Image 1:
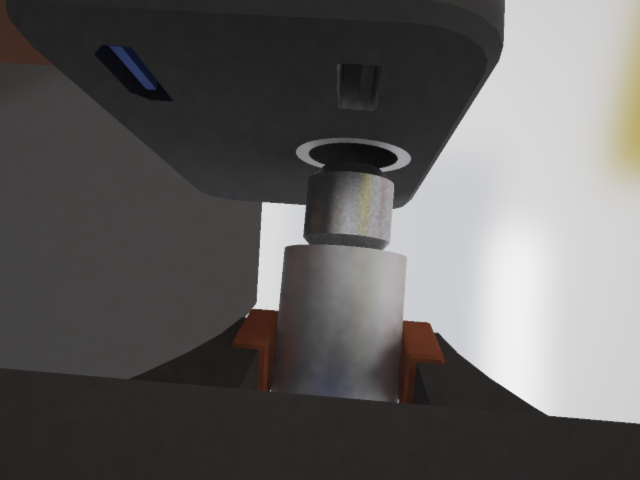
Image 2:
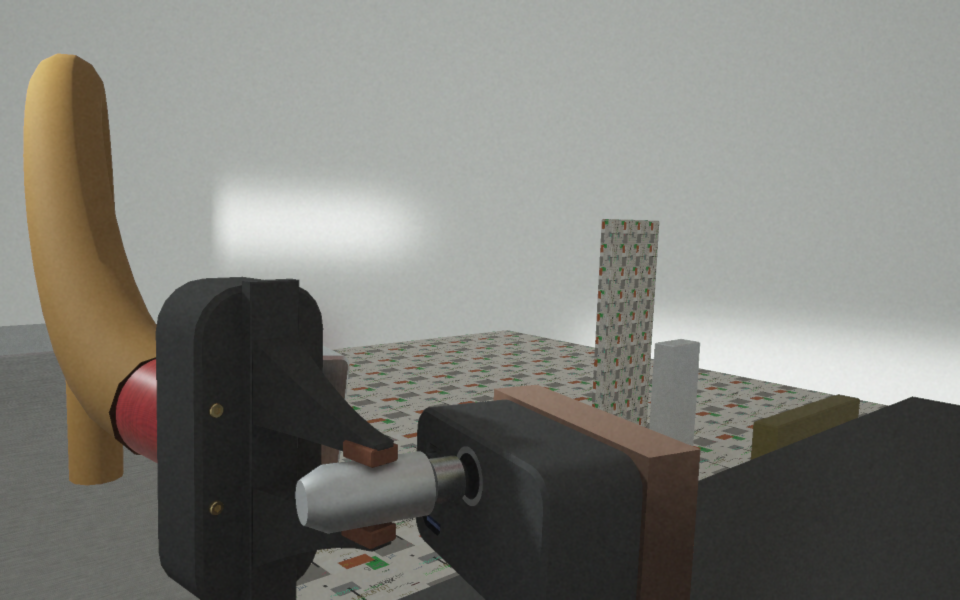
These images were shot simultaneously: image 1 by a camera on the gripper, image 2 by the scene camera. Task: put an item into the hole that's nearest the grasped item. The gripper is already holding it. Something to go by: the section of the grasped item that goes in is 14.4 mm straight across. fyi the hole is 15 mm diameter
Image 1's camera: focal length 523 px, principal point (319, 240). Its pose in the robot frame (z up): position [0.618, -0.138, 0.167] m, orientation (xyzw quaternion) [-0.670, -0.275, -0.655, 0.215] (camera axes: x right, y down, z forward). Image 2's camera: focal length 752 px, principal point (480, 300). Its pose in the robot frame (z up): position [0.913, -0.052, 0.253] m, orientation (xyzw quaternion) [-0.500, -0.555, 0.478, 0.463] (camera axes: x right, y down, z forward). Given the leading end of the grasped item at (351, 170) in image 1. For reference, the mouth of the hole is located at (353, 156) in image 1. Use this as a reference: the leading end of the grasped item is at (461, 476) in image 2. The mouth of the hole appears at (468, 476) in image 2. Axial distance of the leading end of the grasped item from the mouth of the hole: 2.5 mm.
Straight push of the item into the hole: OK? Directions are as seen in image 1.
Yes. It's lined up and straight, so push it straight in.
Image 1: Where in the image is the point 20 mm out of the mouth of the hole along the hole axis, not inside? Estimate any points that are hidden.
(344, 275)
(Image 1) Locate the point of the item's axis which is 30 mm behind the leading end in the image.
(337, 352)
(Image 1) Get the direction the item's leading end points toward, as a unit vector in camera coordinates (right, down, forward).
[0.09, -0.99, 0.13]
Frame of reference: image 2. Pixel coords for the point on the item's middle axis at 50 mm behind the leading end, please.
(310, 501)
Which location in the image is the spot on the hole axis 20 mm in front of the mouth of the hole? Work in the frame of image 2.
(412, 484)
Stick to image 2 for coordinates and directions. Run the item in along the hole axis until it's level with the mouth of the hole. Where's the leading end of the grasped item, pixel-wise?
(468, 475)
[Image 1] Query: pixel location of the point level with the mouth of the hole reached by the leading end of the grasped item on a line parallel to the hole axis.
(353, 156)
